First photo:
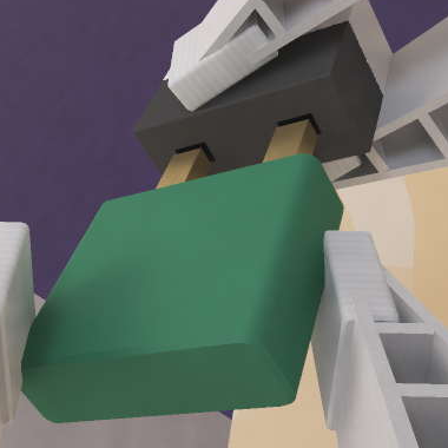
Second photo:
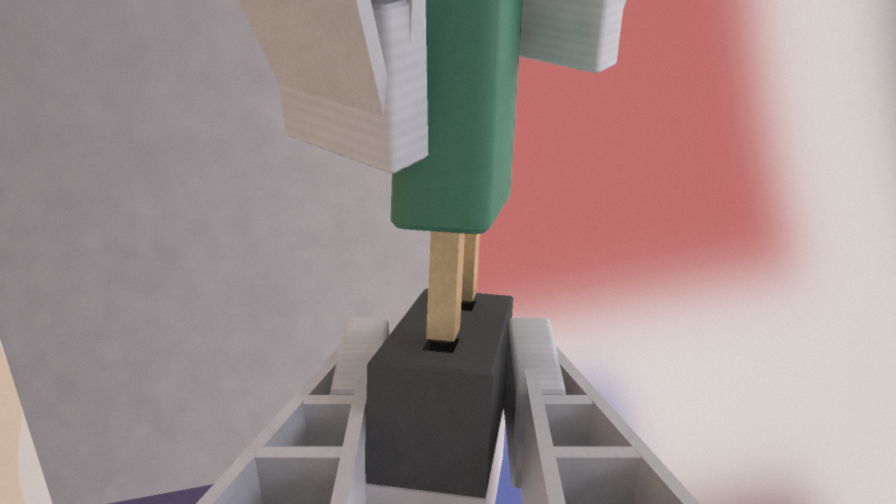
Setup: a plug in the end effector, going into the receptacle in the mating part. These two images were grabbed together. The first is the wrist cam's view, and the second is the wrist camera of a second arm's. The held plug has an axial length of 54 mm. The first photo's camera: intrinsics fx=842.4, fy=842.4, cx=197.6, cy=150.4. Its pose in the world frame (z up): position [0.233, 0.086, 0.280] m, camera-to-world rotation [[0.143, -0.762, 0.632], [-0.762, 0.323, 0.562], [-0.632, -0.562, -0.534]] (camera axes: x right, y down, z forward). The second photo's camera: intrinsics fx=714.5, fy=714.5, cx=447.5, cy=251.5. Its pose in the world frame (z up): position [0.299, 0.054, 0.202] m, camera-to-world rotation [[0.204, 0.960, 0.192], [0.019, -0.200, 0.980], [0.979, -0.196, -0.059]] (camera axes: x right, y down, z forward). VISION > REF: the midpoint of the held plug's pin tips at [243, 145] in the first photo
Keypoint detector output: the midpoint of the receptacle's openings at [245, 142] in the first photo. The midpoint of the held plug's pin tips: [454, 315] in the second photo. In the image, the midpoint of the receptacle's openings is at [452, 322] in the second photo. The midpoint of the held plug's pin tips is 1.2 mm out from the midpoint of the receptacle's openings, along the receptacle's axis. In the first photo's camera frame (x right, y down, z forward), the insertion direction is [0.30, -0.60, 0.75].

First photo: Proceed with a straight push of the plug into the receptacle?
Yes. It's lined up and straight, so slide it straight in.
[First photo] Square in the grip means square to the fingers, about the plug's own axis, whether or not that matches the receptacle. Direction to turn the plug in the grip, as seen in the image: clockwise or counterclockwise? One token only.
clockwise
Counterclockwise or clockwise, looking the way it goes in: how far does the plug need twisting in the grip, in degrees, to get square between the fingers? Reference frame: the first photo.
clockwise, 32 degrees
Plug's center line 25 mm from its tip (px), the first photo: [203, 238]
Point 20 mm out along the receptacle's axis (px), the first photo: [214, 213]
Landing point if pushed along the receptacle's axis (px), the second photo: [453, 323]
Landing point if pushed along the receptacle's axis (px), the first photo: [245, 140]
